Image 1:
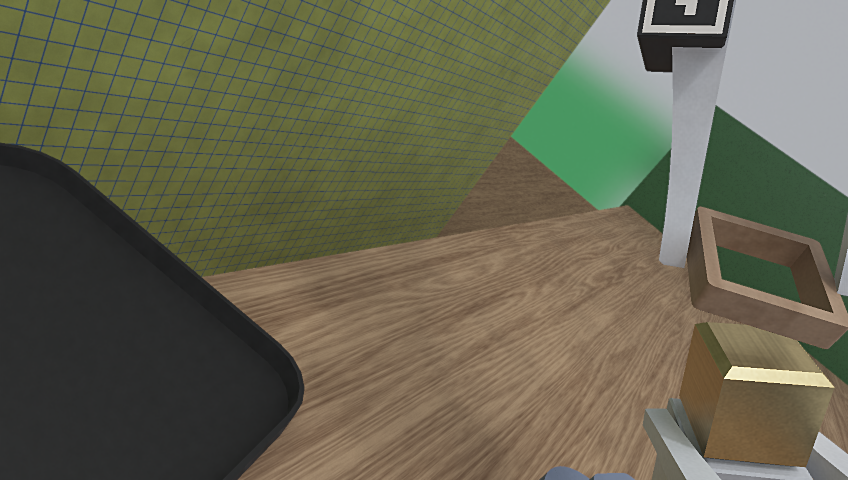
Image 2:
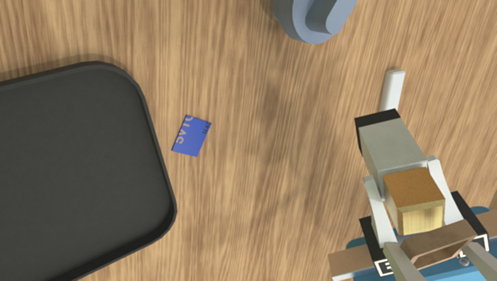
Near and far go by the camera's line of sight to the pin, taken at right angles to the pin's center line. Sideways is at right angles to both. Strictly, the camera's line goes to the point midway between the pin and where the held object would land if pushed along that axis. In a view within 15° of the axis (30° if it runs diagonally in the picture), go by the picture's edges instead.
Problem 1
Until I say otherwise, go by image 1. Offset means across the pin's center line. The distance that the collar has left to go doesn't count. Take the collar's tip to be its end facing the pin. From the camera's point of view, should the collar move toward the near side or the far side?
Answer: Toward the near side.

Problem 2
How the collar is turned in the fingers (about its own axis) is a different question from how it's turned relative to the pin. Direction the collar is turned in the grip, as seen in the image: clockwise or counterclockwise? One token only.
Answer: counterclockwise

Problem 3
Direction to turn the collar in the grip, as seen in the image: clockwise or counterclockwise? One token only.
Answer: clockwise

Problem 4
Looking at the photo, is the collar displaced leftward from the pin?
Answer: Yes

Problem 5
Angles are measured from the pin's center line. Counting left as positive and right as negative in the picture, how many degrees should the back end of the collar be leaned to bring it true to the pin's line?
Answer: 18°

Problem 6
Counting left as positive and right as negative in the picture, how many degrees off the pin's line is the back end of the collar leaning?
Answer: -18°

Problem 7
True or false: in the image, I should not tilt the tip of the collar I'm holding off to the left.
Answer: True

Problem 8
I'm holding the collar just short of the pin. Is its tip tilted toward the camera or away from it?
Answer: Away from the camera.

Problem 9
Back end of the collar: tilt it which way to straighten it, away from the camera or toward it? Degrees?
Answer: Away from the camera, 10°

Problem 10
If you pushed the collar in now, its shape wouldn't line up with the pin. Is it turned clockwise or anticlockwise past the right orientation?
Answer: It's turned clockwise past it.
